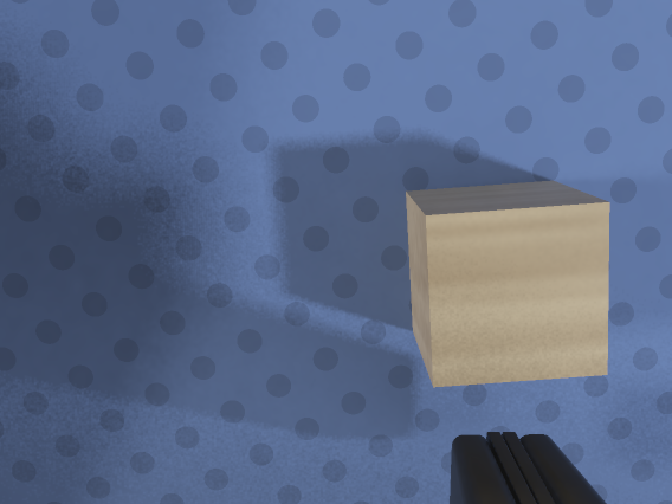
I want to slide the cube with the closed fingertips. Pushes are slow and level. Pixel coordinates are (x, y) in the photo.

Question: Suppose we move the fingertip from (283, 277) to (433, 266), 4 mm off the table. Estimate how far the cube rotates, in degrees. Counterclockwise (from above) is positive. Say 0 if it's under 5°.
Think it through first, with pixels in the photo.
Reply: In the photo, it goes mostly right.
The center of mass is at (498, 275). Projected to the push's height, it's at (486, 263).
The push's line passes through the center of mass.
Pushing right, through the center of mass, slides it with almost no turn.
Answer: 0
